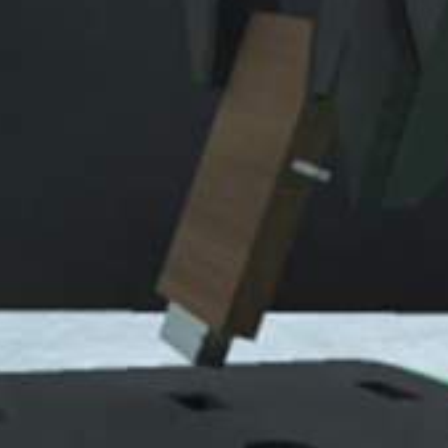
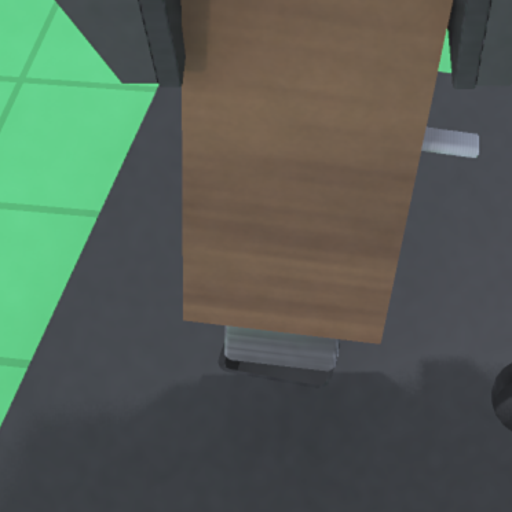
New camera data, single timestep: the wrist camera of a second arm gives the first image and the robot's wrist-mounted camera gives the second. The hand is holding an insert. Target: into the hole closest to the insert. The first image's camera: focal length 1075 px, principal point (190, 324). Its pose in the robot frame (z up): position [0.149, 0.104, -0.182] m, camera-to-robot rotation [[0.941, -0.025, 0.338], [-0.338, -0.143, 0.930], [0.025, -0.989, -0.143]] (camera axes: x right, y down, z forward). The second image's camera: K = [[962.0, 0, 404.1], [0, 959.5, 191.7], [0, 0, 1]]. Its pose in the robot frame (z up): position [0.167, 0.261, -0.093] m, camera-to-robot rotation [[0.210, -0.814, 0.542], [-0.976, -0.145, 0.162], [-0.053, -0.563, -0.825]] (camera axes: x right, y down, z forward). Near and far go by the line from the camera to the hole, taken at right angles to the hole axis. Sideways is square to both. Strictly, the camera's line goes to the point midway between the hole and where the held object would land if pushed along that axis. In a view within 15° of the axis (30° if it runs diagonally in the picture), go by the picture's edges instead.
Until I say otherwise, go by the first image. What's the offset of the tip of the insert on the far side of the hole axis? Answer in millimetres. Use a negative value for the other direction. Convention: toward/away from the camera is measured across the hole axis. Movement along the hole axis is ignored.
-4.1

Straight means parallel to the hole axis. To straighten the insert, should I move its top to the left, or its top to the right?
Top to the left

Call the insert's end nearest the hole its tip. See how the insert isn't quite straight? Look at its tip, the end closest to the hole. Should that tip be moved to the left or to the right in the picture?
Right

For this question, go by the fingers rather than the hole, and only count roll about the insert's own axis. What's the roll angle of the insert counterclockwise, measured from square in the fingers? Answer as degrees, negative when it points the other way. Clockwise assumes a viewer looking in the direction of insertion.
-5

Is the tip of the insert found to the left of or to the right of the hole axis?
Left

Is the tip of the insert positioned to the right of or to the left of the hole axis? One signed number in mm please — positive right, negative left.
-2.1

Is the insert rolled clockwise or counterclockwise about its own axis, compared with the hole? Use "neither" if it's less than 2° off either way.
Counterclockwise

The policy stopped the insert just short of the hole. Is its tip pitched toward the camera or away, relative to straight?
Its tip is pitched away from the camera.
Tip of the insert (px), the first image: (189, 353)
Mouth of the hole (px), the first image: (198, 400)
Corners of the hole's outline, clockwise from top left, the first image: (167, 392), (203, 391), (232, 408), (194, 410)
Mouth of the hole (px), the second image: (279, 351)
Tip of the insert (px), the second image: (282, 346)
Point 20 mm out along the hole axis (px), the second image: (256, 289)
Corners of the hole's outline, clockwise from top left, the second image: (237, 320), (337, 337), (324, 384), (221, 365)
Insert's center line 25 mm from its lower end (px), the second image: (295, 222)
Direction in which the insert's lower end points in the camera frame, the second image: [-0.15, 0.73, 0.66]
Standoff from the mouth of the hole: 10.2 mm
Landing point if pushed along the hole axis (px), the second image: (293, 375)
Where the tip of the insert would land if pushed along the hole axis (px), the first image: (188, 404)
